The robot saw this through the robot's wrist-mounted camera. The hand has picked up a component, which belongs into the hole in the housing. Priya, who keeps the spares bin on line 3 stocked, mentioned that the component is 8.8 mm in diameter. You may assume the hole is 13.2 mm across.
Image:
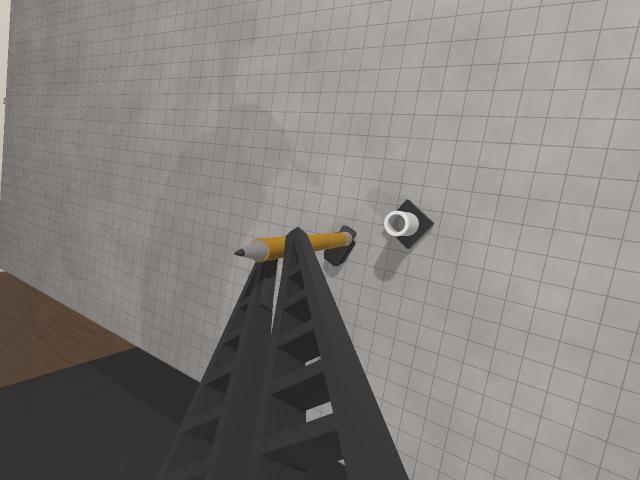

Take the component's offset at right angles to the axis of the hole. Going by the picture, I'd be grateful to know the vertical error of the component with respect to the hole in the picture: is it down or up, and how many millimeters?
Down, 10.6 mm
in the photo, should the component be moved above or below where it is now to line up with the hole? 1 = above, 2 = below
1
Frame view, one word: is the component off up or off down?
down
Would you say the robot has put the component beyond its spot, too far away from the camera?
Yes
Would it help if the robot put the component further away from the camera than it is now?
No
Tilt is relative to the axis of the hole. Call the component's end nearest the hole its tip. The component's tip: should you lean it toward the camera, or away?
toward
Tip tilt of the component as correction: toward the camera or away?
As correction, the tip should be tilted 9° toward the camera.
